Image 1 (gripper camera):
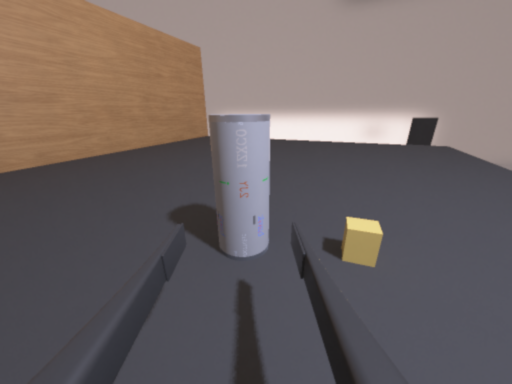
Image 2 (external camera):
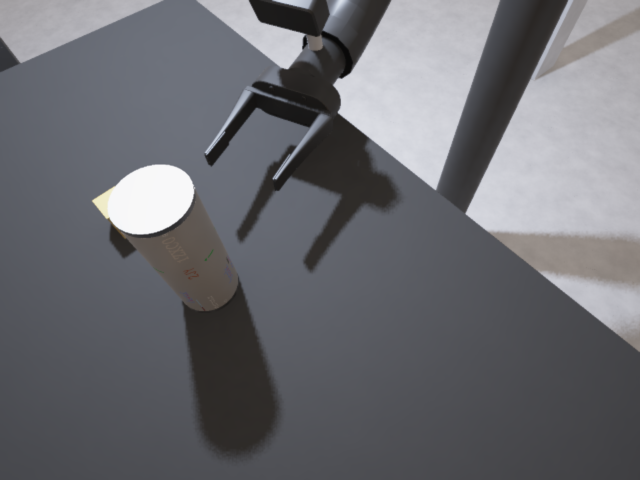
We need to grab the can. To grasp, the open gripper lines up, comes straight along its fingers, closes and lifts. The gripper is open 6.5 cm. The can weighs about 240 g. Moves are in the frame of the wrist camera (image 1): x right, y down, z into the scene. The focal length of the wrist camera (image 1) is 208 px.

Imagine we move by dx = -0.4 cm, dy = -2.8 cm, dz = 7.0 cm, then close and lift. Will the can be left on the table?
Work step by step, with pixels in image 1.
Open fingertips: (205, 189) and (274, 188)
Their height above the table: 6.8 cm
Way in: clear.
The fingers overlap it by 2.0 cm from their tips.
Width at the pads: 5.0 cm
Once gripped, the pads press on it about 15° from head-on.
Weight: about 240 g
Center of mass: (242, 187)
The pads can hold that.
Answer: No.
